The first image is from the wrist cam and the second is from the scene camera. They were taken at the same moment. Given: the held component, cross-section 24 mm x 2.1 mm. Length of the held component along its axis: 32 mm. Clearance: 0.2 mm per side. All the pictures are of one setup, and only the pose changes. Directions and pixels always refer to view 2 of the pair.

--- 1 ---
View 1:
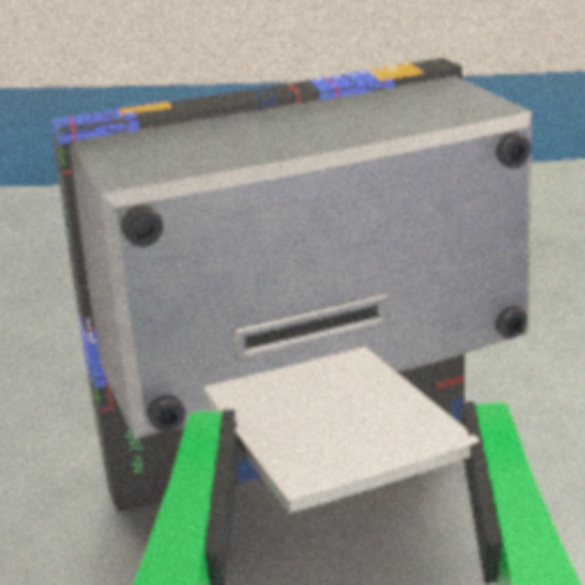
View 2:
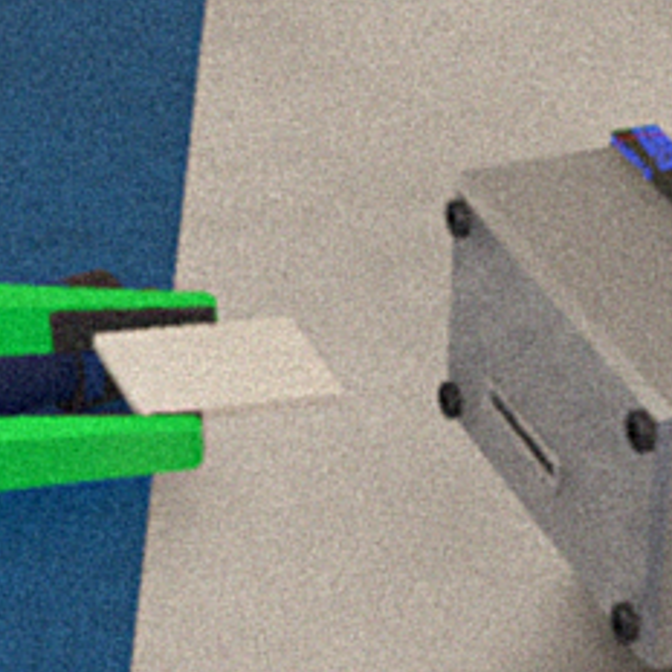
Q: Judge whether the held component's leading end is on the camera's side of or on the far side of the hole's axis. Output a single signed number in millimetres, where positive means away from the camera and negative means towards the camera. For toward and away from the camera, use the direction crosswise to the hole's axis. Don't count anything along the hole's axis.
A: 6.4
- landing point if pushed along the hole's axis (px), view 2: [483, 328]

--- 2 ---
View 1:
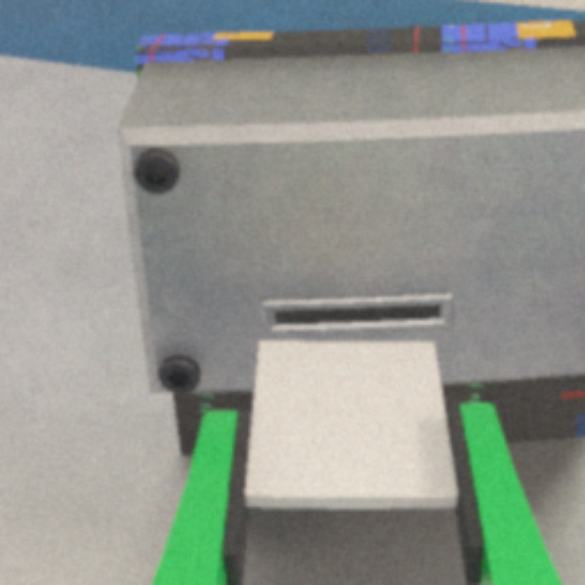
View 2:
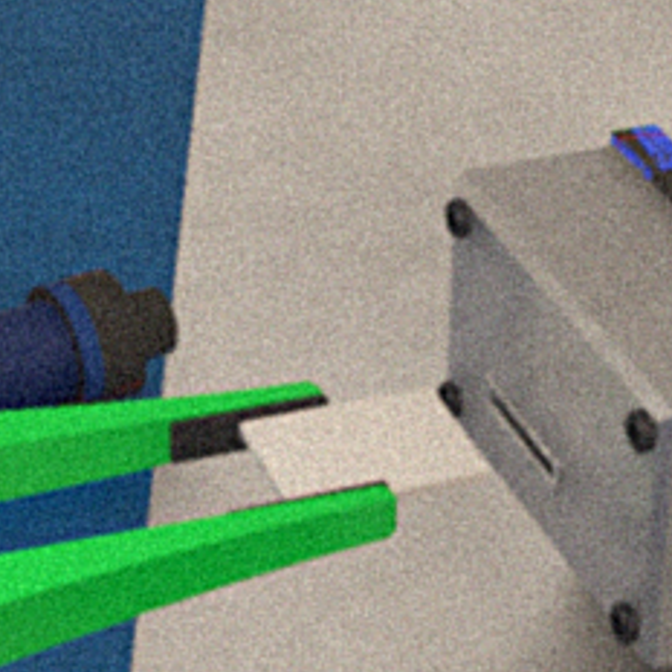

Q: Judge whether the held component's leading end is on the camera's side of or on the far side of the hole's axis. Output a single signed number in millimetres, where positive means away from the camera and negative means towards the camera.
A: 0.8
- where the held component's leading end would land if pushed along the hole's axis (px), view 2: [514, 422]

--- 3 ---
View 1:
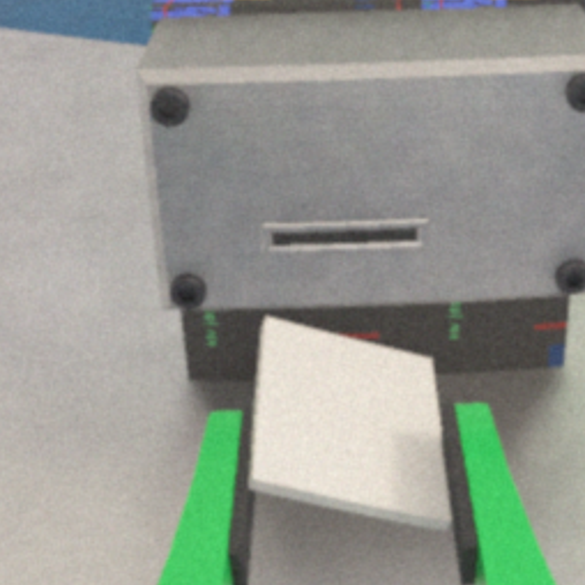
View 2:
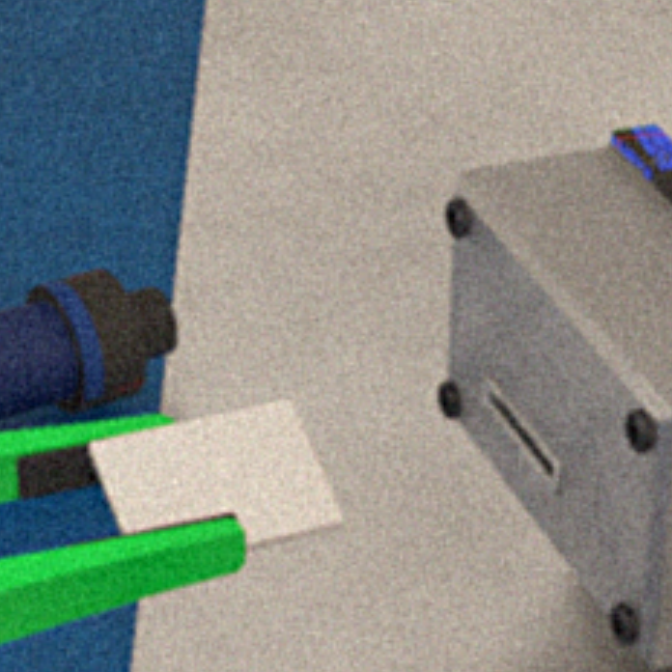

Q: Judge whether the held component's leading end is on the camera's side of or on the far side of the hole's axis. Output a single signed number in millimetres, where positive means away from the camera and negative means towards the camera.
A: -1.2
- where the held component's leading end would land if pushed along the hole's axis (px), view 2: [519, 420]

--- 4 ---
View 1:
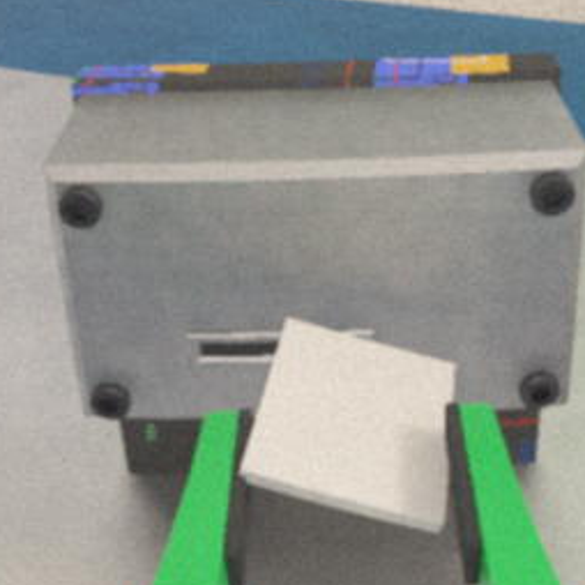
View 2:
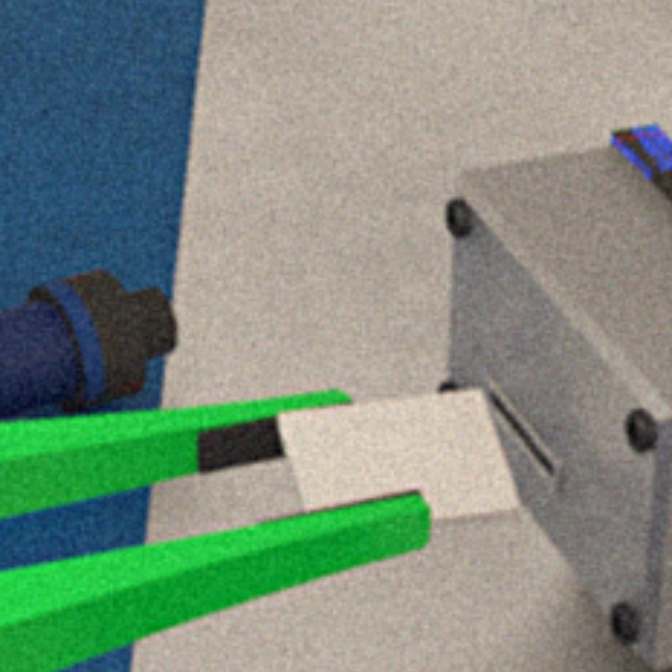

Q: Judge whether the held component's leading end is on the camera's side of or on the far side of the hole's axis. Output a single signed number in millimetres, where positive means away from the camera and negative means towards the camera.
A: -14.5
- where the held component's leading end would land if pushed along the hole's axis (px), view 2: [555, 440]

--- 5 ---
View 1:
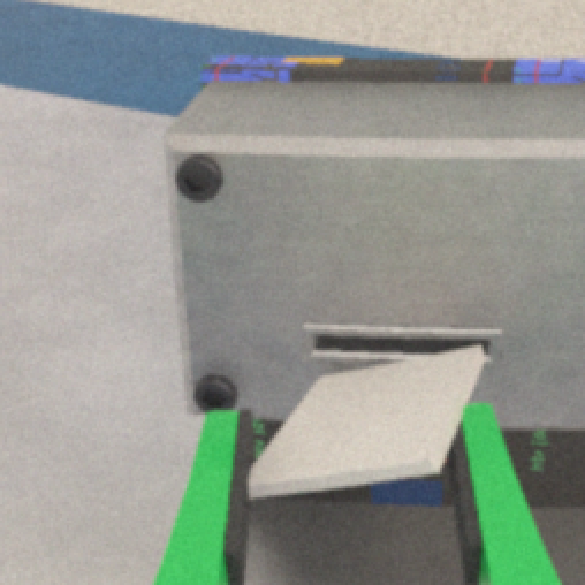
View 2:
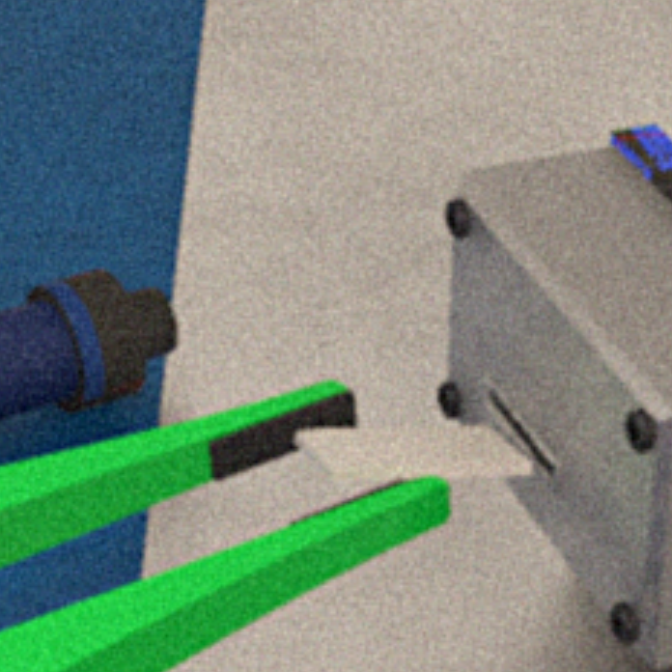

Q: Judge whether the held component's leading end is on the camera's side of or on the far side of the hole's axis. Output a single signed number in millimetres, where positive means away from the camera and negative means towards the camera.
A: 1.3
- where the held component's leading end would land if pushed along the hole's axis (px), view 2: [518, 447]

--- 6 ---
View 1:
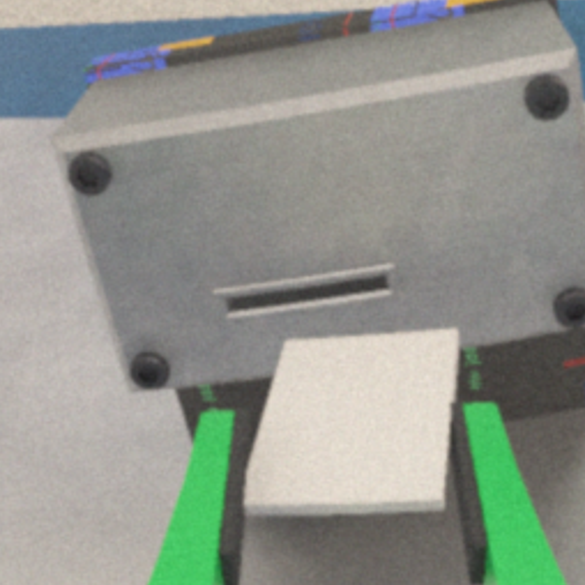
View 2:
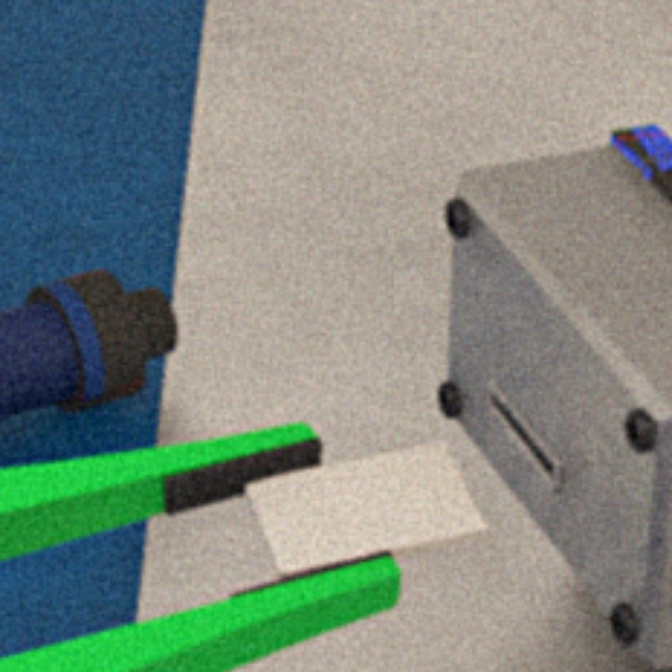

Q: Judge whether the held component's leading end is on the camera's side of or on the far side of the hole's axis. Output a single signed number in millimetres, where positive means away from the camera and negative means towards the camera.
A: -7.1
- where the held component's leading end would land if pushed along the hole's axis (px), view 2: [544, 472]
